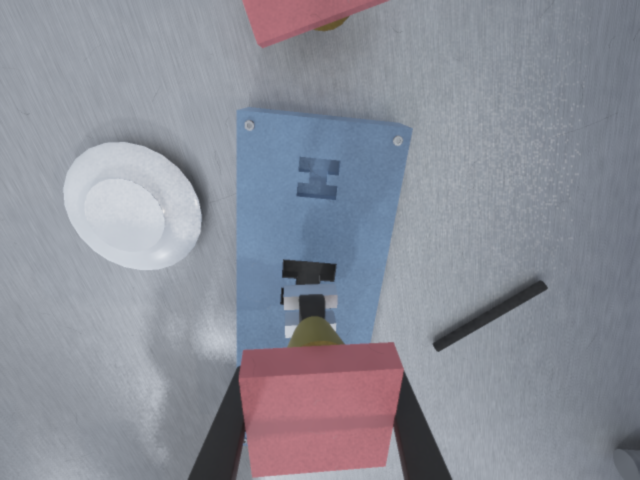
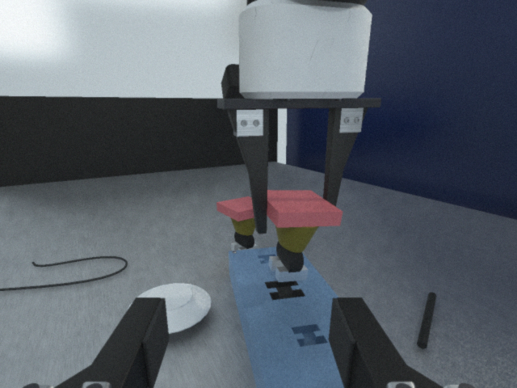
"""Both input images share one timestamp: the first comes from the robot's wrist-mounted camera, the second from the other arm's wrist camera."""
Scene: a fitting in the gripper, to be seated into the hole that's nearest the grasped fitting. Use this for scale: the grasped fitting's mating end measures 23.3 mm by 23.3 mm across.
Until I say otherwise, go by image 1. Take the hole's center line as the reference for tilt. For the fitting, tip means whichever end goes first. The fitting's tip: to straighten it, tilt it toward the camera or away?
Away, by 4°.

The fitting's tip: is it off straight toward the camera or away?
Toward, by 4°.

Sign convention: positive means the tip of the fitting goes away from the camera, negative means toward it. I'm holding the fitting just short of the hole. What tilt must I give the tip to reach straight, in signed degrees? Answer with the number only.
4

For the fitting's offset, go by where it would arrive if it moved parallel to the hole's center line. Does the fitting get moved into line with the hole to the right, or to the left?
left

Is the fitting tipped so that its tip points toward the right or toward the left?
Its tip points toward the left.

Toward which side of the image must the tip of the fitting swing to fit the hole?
Right

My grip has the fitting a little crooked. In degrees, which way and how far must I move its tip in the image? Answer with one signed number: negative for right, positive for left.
-5°

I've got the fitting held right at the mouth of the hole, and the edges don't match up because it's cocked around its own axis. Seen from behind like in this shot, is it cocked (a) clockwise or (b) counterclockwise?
b

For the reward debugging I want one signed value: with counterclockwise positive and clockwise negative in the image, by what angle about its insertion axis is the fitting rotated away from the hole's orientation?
5°

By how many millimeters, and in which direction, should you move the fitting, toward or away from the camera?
1.5 mm toward the camera

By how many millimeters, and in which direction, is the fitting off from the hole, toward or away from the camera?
1.5 mm away from the camera
